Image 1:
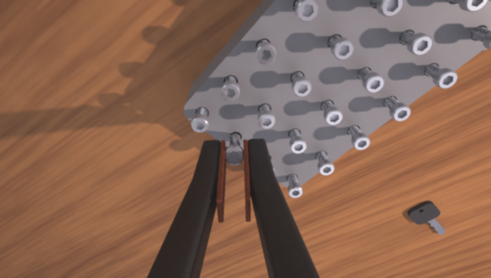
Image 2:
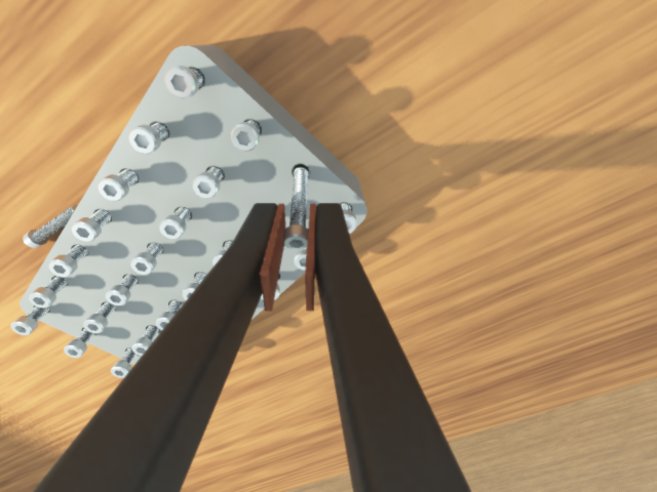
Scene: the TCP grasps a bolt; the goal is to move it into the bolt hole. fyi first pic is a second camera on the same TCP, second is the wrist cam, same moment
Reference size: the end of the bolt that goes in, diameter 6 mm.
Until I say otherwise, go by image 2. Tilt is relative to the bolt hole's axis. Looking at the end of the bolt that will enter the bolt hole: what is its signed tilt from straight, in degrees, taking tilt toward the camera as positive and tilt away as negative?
20°
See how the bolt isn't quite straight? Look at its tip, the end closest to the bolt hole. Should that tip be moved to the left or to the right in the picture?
Right
